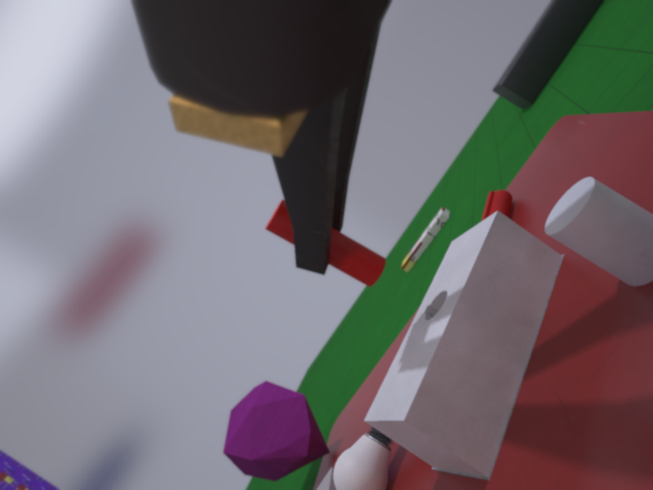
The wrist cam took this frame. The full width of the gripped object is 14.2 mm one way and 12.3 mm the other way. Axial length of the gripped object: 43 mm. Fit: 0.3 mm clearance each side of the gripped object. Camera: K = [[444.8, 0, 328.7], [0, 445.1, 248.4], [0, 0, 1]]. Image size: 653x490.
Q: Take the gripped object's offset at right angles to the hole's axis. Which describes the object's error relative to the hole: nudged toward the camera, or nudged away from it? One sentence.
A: It's nudged away from the camera.
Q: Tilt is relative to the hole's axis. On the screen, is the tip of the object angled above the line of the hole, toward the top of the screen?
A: Yes
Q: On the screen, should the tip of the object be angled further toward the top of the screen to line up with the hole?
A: No
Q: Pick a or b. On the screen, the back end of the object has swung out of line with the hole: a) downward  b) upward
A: a
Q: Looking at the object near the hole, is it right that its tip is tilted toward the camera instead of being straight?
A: No
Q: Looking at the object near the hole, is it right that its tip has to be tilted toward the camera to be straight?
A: Yes
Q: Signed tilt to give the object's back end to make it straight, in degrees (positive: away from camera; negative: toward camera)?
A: +9°
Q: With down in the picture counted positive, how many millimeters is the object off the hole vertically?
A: 2.3 mm
